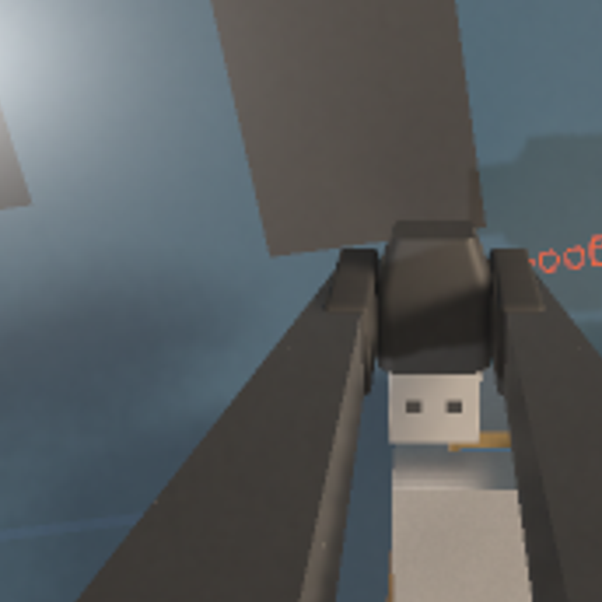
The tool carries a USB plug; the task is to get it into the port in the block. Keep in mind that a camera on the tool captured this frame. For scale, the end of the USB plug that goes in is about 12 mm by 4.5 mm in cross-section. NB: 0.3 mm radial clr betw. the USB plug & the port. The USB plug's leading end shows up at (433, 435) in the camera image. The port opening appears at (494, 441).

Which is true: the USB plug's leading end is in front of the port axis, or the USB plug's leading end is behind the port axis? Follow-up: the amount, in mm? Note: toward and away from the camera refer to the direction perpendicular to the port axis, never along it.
in front, 3 mm
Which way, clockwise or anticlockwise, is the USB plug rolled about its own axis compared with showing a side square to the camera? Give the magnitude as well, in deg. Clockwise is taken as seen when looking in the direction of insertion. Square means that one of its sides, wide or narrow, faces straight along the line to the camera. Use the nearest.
0.0°
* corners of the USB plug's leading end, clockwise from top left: (390, 426), (477, 426), (479, 444), (388, 444)
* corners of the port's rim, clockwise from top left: (448, 431), (537, 432), (541, 452), (449, 452)
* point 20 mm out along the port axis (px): (498, 310)
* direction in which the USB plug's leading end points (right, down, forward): [0.00, 0.94, 0.35]
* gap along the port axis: 3 mm
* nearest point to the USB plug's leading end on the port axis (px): (494, 424)
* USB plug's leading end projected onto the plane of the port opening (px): (433, 453)
